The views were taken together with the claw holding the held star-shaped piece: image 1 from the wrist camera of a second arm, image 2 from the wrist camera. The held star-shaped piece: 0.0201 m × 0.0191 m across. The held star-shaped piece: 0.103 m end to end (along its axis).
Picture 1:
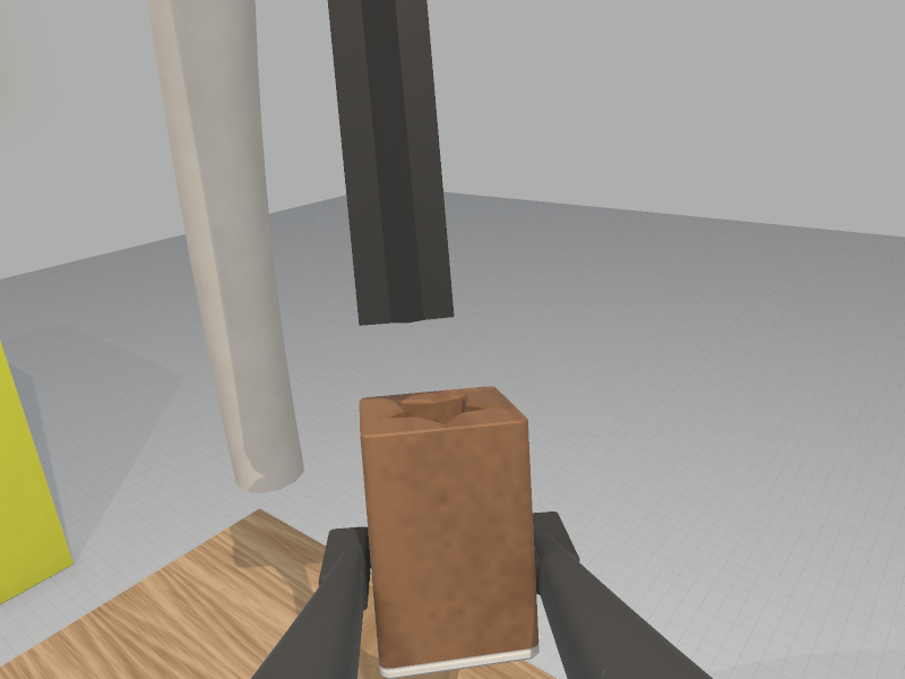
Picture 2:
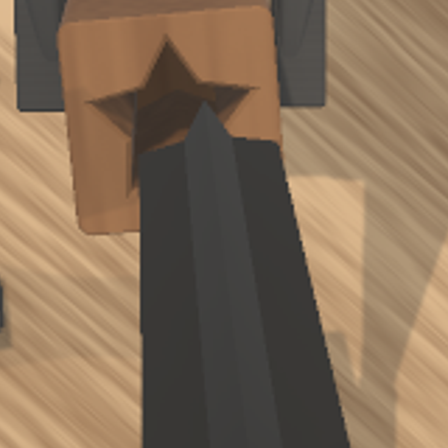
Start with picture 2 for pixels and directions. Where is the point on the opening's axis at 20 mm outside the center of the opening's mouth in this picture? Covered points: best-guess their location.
(174, 162)

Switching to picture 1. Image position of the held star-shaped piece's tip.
(406, 320)

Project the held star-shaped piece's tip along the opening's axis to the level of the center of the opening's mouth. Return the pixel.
(412, 408)

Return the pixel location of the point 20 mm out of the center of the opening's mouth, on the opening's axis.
(430, 316)

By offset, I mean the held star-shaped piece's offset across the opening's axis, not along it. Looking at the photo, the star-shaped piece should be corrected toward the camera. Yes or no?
Yes

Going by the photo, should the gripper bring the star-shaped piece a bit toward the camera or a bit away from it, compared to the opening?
A bit toward the camera, 1.3 mm.

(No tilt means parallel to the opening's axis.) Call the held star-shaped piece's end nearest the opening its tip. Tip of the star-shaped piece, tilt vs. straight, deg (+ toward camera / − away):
4°

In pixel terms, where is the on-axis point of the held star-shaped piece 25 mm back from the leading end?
(395, 203)

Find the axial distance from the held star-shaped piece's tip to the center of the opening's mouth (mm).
19.2

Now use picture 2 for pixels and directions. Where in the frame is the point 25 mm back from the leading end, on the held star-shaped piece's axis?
(218, 238)

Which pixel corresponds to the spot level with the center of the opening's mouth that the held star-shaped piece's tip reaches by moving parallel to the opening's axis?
(207, 131)

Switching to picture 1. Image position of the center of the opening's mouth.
(436, 407)

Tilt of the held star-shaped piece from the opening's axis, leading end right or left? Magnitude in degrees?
1° right

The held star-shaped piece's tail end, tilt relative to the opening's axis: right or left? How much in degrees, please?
1° left

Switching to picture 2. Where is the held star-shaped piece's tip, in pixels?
(210, 168)

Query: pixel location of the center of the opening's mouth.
(173, 123)

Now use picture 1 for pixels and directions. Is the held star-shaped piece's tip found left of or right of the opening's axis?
Left

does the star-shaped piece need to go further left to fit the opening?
no

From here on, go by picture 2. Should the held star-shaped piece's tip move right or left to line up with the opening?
Left

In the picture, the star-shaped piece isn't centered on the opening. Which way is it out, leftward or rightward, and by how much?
Rightward, 5.1 mm
